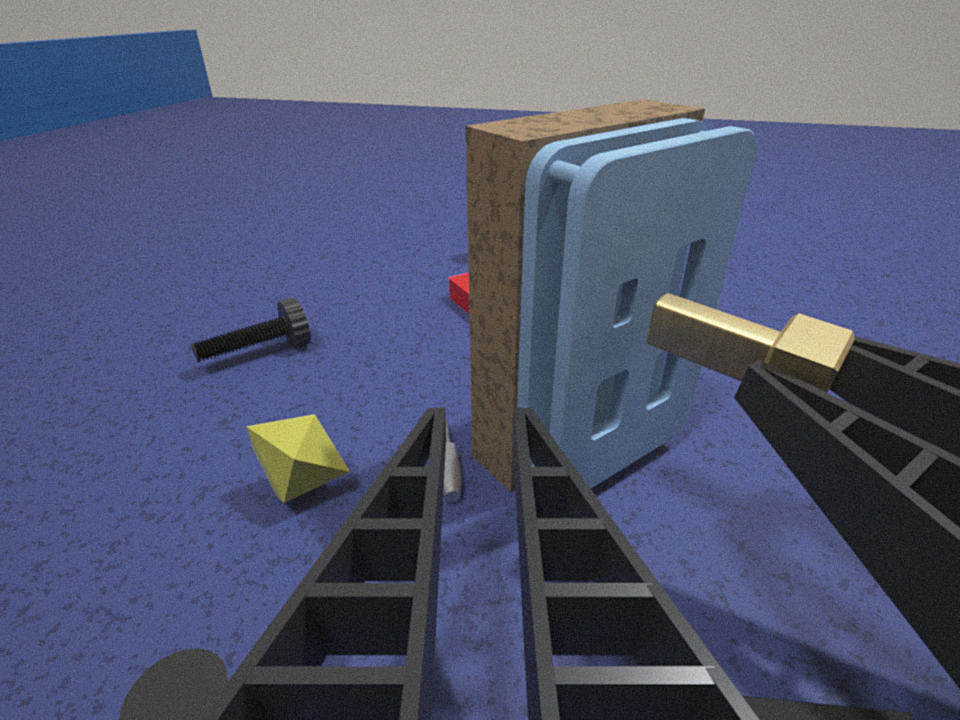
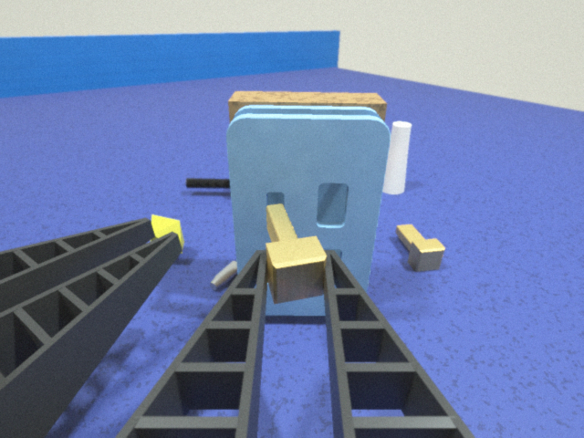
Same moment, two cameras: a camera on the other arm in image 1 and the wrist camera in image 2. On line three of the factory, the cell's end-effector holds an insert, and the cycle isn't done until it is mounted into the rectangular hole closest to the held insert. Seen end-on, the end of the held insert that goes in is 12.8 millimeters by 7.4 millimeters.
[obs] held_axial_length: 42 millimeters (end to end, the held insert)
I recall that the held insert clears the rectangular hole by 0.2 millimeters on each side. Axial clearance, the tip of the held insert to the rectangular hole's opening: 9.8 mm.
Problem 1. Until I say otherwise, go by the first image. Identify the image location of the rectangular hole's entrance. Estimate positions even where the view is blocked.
(625, 303)
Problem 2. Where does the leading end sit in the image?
(654, 317)
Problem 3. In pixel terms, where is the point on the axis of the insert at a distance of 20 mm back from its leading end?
(732, 346)
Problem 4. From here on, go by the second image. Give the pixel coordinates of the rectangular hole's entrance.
(275, 205)
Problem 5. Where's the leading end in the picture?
(274, 216)
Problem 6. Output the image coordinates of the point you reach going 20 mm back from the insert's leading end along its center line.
(285, 244)
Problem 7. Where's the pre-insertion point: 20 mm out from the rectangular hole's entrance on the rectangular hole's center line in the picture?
(273, 228)
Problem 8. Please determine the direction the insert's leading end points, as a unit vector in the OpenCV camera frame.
[-0.25, -0.54, 0.80]
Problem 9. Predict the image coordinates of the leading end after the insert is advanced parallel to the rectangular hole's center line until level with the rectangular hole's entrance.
(275, 205)
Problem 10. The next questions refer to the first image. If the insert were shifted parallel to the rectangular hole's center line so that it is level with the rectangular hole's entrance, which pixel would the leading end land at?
(625, 303)
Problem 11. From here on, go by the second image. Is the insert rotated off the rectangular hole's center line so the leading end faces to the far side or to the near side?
near side
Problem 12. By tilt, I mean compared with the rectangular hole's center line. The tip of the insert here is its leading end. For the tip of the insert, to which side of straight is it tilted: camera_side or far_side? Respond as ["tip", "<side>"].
["tip", "camera_side"]
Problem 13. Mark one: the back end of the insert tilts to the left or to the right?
right
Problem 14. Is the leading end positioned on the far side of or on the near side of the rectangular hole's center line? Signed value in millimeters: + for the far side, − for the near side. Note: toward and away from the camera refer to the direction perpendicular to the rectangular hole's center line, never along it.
0
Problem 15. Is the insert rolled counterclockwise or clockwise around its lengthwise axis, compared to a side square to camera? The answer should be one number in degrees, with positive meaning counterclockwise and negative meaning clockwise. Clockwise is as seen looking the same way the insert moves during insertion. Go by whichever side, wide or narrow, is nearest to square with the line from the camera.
-16.3
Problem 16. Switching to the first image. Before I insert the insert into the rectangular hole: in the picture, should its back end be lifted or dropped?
Dropped
